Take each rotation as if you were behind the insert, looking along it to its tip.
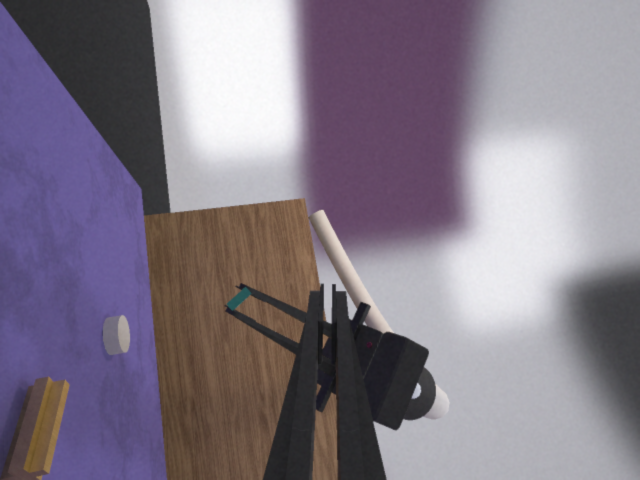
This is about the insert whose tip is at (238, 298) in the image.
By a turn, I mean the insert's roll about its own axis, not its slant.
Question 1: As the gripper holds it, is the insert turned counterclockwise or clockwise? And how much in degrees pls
Counterclockwise, 20 deg

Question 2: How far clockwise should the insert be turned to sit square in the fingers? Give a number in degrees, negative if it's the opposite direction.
20

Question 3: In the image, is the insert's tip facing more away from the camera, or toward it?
Toward
